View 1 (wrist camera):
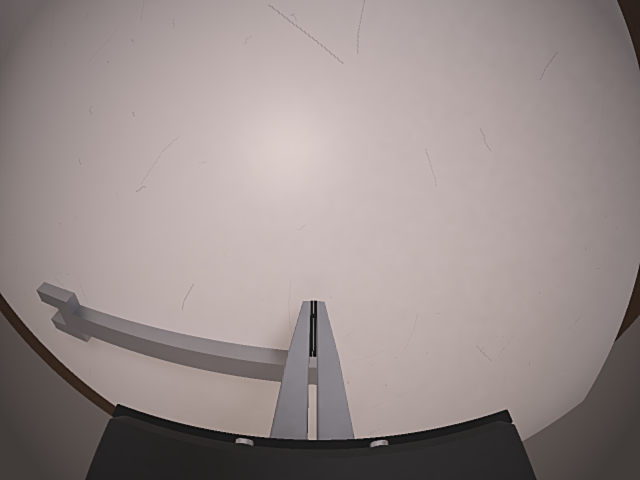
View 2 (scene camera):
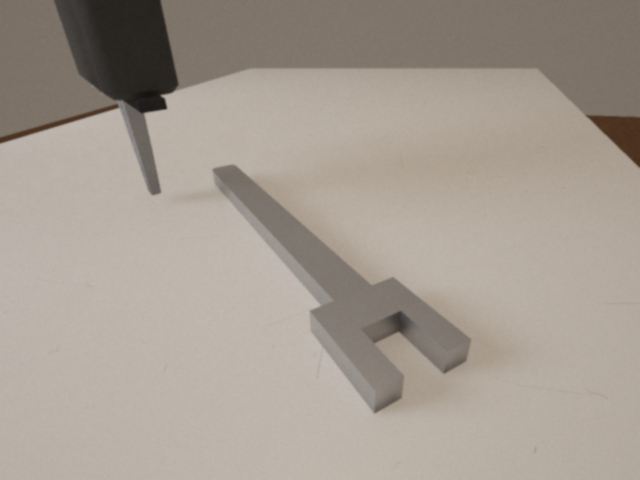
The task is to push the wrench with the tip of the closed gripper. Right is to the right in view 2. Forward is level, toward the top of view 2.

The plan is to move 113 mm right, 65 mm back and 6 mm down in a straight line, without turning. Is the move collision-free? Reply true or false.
false
